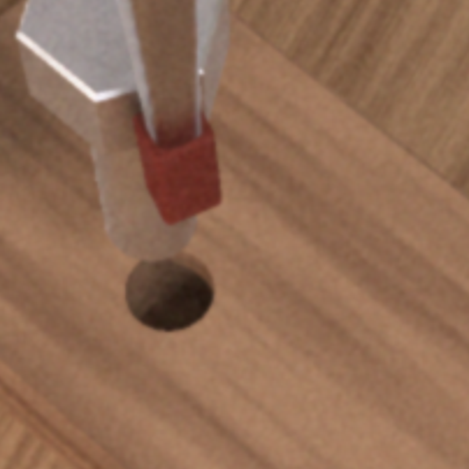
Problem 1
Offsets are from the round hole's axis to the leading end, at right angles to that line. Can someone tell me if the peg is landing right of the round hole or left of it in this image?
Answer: It's landing left of it.
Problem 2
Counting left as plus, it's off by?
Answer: 1 mm
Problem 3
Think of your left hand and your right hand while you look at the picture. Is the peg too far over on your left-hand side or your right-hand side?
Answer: It's too far over on the left-hand side.
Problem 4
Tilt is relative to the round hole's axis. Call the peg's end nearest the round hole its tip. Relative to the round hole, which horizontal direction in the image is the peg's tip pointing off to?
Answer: Left
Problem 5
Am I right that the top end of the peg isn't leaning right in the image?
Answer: No
